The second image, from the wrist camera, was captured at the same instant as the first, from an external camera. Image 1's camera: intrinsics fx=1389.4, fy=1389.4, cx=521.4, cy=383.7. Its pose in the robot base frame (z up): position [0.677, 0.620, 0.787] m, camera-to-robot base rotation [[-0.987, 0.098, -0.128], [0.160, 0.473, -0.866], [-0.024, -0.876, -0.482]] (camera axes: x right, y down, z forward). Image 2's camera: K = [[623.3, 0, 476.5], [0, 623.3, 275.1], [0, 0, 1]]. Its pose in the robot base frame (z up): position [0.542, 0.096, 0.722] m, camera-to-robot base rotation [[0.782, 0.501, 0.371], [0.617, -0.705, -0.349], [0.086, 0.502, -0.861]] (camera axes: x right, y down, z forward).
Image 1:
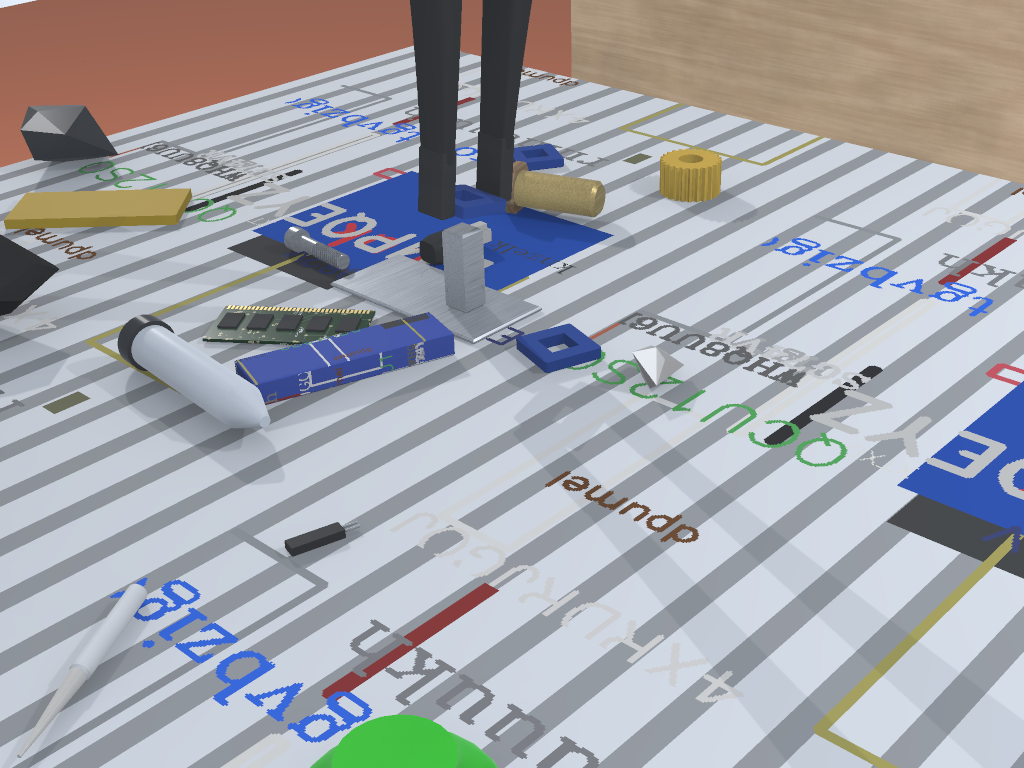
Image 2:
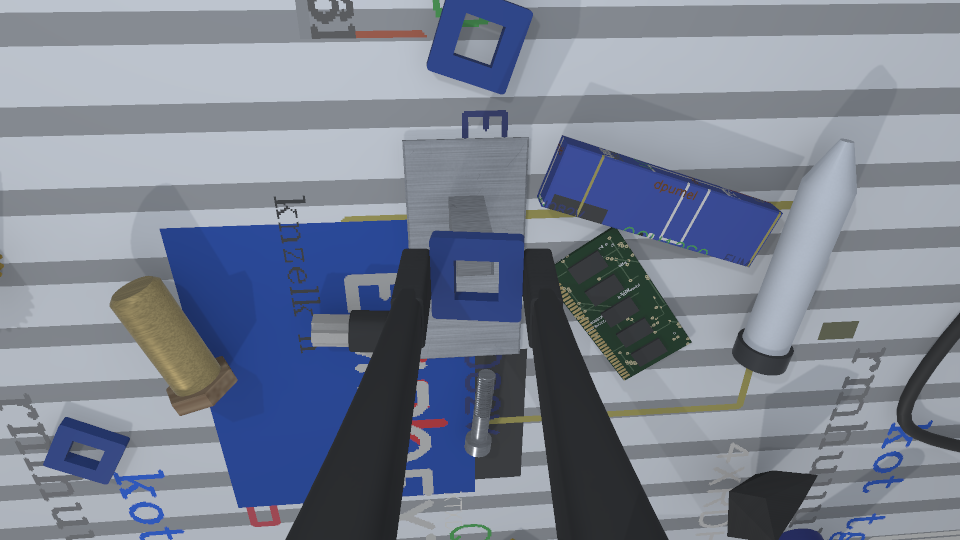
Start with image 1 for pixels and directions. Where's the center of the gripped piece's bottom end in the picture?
(462, 207)

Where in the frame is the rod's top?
(462, 228)

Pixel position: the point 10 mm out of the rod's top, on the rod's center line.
(461, 208)

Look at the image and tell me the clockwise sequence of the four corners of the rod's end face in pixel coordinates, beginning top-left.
(445, 229), (462, 222), (479, 228), (462, 235)

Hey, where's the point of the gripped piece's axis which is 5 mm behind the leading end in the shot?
(464, 196)

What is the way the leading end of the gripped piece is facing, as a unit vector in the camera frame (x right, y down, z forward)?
[-0.12, 0.91, 0.39]

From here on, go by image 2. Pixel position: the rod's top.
(474, 260)

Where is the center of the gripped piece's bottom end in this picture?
(477, 273)

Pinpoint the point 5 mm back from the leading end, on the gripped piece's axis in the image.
(476, 280)

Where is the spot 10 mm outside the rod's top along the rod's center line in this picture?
(477, 275)

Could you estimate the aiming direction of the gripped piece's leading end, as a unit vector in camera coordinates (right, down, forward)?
[0.09, -0.47, 0.88]

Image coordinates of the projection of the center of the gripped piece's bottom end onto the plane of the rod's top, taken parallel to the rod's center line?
(474, 256)

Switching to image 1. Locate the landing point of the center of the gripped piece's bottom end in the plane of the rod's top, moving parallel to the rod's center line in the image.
(464, 229)

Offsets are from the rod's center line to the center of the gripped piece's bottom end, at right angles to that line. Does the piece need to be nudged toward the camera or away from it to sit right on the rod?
Away from it

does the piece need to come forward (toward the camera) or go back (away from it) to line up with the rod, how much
back, 1.1 mm

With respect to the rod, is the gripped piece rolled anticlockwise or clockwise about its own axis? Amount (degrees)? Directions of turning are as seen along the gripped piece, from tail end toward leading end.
0°

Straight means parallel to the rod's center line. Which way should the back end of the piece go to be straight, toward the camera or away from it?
Toward the camera, by 5°.

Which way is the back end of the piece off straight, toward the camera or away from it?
Away from the camera, by 5°.

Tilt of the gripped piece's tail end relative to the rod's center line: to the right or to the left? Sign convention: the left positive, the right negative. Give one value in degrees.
-9

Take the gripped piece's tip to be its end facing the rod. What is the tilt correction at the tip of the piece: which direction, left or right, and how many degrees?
Right, 9°

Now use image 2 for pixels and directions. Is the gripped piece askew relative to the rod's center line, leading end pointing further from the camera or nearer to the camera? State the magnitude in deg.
4° further

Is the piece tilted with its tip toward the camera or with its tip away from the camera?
It's tilted 4° with its tip away from the camera.

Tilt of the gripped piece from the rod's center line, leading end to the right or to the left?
Right

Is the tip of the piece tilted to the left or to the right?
The tip is tilted to the right.
